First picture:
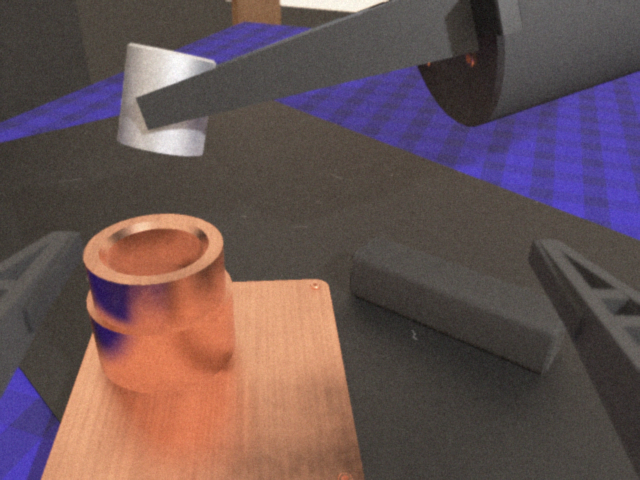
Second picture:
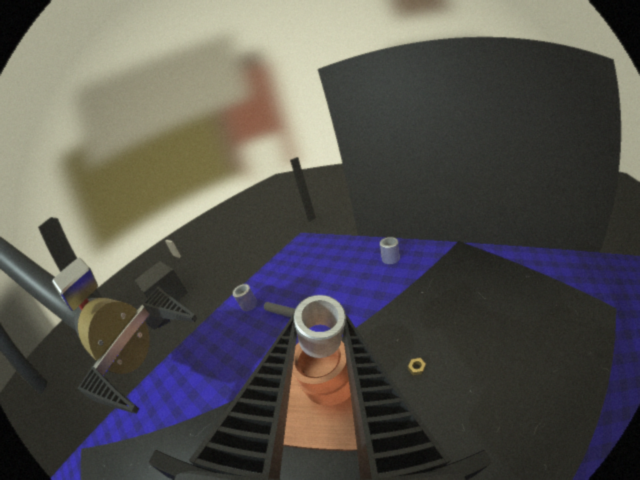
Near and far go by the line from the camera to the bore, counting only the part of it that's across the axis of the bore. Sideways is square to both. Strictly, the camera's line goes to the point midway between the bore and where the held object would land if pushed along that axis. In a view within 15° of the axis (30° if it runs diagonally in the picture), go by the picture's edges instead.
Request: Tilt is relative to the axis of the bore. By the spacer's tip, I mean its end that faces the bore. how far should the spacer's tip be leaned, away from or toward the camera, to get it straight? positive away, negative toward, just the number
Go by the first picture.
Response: +13°
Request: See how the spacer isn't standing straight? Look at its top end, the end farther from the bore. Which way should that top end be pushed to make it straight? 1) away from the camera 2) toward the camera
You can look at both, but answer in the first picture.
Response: 2
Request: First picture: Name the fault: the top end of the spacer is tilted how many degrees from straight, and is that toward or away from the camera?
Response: 13 degrees away from the camera
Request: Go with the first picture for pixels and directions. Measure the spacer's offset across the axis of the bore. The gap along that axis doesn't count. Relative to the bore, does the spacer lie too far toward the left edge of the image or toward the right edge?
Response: It lies too far toward the right edge.
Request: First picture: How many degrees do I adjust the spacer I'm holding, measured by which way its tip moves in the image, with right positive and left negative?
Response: 14°
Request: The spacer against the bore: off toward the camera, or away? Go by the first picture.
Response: away
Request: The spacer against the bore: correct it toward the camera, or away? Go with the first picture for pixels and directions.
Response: toward the camera
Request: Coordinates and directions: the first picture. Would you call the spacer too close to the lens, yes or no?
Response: No
